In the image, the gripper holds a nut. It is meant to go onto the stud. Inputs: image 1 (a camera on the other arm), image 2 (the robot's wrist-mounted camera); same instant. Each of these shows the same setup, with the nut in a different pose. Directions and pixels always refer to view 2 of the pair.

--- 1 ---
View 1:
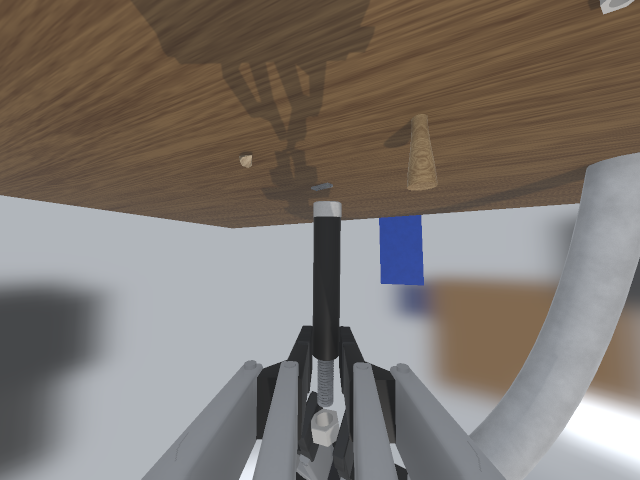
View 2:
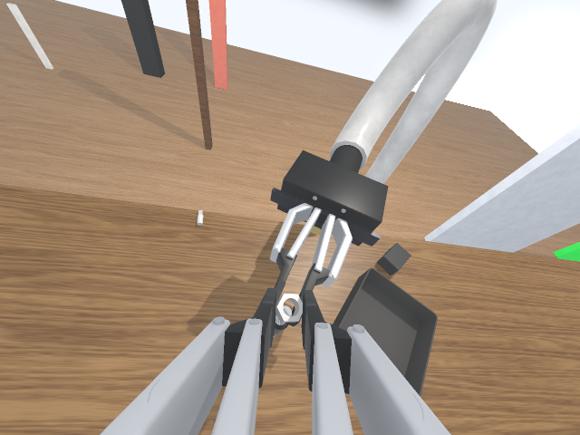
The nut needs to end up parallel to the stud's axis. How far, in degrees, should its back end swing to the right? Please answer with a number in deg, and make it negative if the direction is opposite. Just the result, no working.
-9.2

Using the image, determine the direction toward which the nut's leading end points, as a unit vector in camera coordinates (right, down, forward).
[-0.31, 0.47, 0.83]

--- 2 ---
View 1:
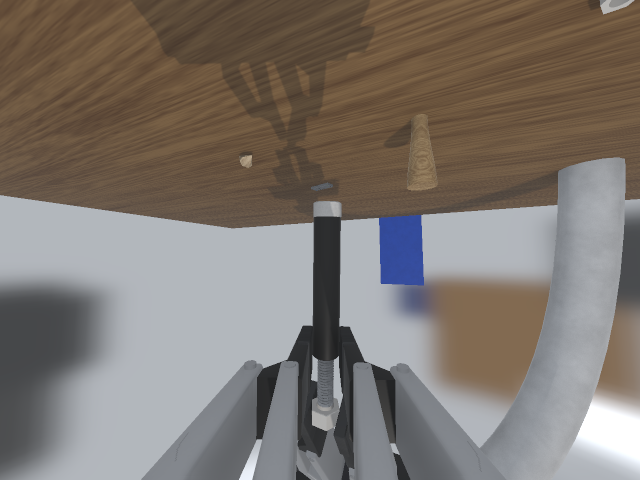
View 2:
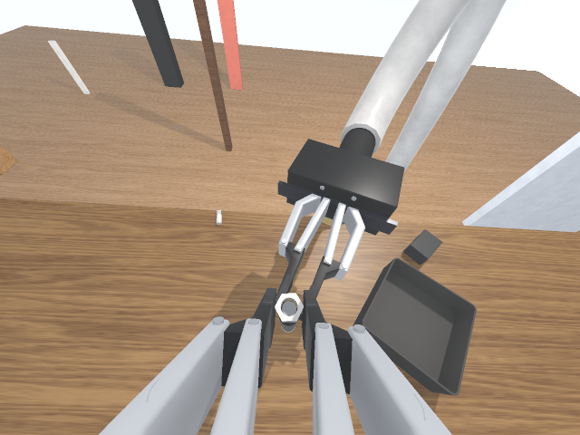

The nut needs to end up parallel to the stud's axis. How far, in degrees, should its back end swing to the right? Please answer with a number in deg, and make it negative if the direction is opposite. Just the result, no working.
0.0

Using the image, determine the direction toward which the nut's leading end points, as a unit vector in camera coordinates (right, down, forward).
[-0.01, 0.52, 0.85]
